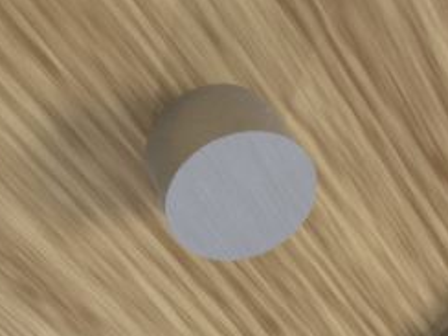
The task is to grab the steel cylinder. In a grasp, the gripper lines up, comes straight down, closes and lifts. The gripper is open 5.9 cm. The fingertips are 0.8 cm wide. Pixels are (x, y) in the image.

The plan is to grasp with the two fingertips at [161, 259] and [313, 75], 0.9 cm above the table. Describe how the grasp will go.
It's held firmly, and lifts cleanly.
